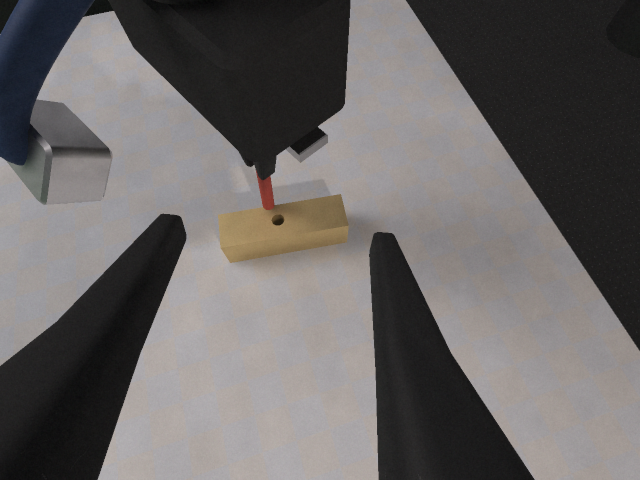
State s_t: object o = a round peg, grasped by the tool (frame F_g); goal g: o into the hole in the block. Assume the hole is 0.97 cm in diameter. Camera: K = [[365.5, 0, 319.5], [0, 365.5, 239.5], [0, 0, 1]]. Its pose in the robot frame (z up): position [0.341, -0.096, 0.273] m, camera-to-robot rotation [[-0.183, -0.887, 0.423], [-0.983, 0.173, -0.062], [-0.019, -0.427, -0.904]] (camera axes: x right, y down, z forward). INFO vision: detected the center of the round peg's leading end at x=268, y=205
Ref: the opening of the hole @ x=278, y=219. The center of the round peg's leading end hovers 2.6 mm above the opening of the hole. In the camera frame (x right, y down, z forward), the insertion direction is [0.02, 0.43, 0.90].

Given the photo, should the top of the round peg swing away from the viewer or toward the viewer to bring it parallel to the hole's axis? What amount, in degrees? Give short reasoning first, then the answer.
Tip at x=268, y=205
30 mm back along its center line: x=264, y=181
If it were straight, that would be at x=262, y=182
The difference has a component of 0.4 px away from the viewer
At about 1.2 px/mm, that's 0.4 / 1.2 = 0.3 mm
Its top leans asin(0.3 / 30) = 1° that way, so its tip points toward the viewer
Answer: Toward, 1°
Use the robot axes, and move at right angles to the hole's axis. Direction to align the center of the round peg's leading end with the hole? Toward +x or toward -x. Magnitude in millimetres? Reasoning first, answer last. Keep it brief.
Move to the right ≈ 4.0 mm, along [0.10, -1.00, 0.00]
Move away from the viewer ≈ -13.3 mm, along [1.00, 0.10, 0.00]
x: 4.0 × 0.1 + -13.3 × 1.0 = -12.9 mm
Answer: -x, 12.9 mm
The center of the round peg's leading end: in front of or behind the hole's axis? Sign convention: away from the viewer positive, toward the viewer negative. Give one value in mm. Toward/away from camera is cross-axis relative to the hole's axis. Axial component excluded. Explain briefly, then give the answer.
Tip at x=268, y=205, hole at x=278, y=219
Gap along the axis ≈ 2.6 mm
Pushed straight in, it lands at x=269, y=206
Its miss has a component of 15.0 px away from the viewer
Scale that way ≈ 1.13 px/mm
Offset = 15.0 / 1.13 = 13.3 mm
Answer: 13.3
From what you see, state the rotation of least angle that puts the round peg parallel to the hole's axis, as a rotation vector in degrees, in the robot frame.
[-3, -1, 0]
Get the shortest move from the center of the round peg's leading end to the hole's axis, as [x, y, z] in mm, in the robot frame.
[-12.8, -5.3, 0.0]
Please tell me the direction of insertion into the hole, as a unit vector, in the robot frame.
[0.00, 0.00, -1.00]
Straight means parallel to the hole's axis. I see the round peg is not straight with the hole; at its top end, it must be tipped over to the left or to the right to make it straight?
It must be tipped to the left.
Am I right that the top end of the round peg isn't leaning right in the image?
No
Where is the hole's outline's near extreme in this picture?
x=279, y=225
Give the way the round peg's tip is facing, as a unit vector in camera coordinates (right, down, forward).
[-0.04, 0.45, 0.89]
